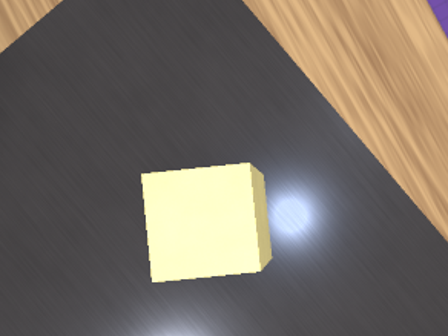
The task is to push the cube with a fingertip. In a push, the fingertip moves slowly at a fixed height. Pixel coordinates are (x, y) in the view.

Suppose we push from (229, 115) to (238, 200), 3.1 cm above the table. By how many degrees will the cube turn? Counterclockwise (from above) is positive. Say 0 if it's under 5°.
-19
